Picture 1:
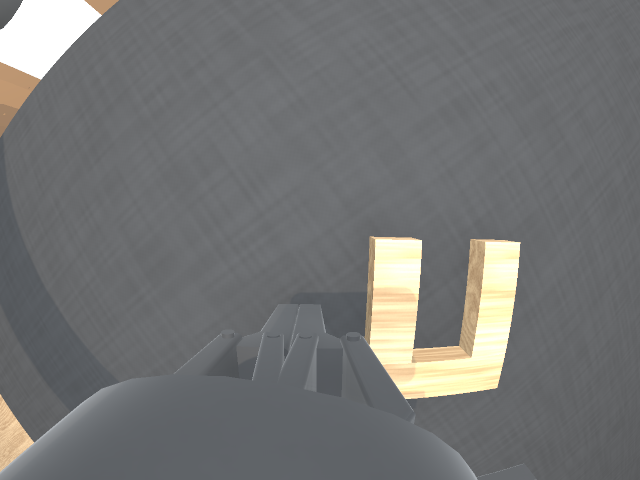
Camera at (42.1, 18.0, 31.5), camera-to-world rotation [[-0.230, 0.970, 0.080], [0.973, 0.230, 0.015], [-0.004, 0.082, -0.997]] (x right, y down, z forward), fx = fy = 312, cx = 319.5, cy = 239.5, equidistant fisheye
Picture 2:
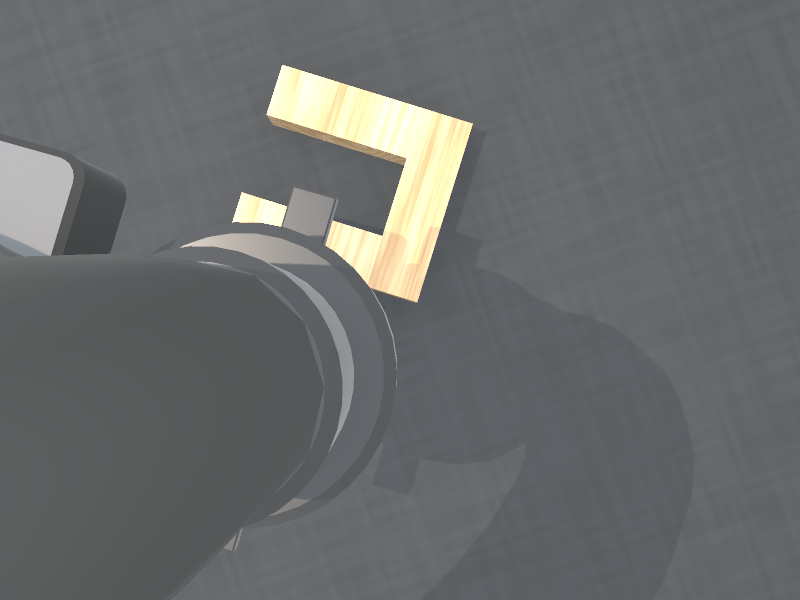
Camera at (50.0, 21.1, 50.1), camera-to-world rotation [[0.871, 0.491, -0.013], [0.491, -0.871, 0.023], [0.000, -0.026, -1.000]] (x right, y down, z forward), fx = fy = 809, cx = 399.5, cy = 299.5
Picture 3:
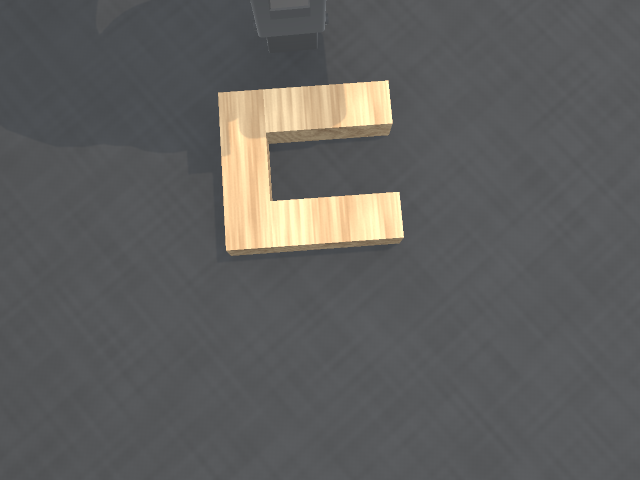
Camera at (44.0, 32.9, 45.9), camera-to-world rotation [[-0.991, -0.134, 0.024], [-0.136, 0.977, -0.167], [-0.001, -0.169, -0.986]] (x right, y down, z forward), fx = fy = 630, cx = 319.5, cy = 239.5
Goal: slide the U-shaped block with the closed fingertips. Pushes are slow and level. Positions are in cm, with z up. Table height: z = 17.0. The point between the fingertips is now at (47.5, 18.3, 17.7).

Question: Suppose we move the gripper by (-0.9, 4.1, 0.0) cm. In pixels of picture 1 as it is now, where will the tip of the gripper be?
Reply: (389, 327)

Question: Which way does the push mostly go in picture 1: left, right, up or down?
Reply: right

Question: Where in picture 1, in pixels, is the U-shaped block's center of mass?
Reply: (440, 329)

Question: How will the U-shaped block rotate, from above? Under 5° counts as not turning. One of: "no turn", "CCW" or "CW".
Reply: no turn
